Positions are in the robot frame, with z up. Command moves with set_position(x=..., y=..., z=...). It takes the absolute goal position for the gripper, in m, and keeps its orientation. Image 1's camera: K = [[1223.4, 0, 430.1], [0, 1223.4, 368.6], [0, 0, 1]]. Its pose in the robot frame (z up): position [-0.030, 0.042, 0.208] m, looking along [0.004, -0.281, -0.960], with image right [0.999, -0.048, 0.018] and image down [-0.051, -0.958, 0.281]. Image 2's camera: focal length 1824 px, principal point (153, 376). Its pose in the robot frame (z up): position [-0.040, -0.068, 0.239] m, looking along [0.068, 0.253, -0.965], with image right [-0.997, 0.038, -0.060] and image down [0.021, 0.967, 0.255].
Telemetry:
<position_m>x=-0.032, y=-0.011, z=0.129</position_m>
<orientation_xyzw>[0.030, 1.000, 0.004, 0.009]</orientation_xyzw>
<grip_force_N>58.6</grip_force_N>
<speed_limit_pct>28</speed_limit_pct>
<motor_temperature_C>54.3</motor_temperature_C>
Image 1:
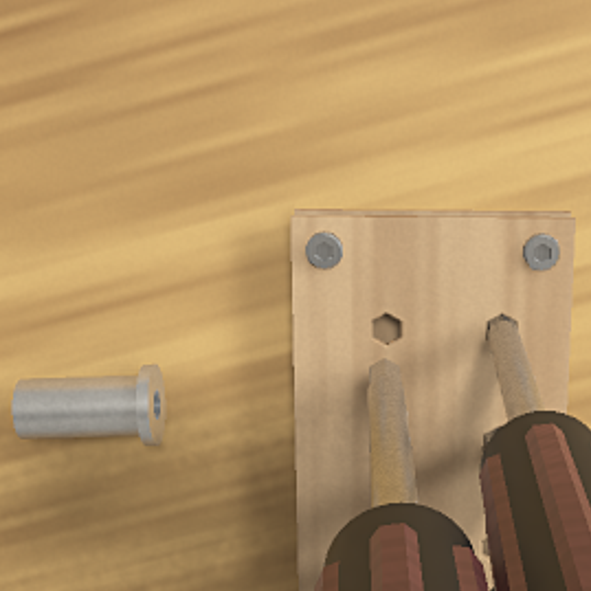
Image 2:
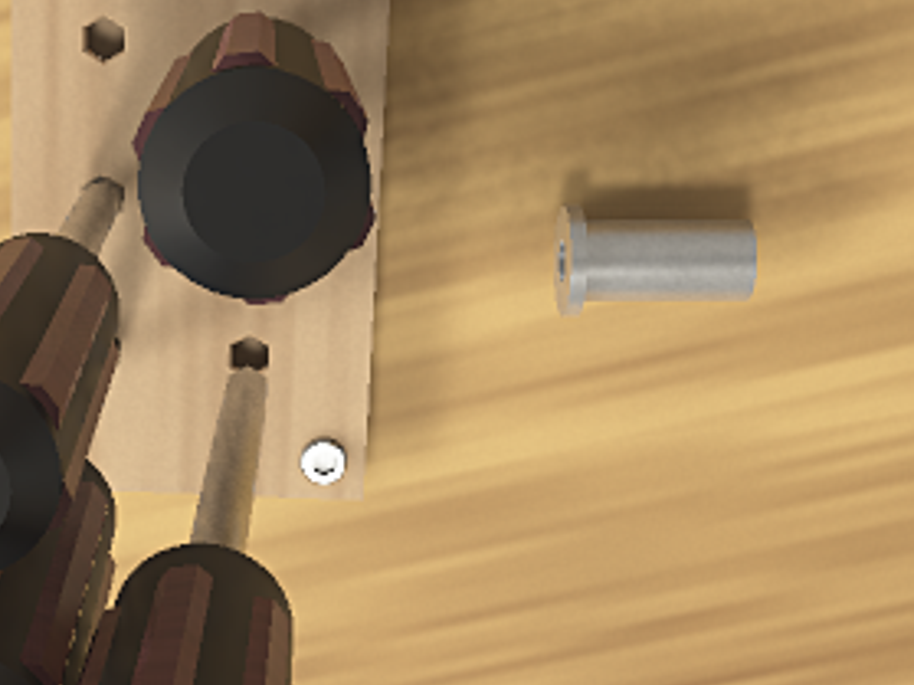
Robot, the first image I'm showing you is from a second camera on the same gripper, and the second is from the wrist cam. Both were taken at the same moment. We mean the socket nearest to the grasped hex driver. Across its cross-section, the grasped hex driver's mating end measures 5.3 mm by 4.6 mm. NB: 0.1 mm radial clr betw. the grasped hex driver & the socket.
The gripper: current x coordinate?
-0.032 m
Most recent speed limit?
28%
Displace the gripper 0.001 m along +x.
set_position(x=-0.031, y=-0.011, z=0.129)
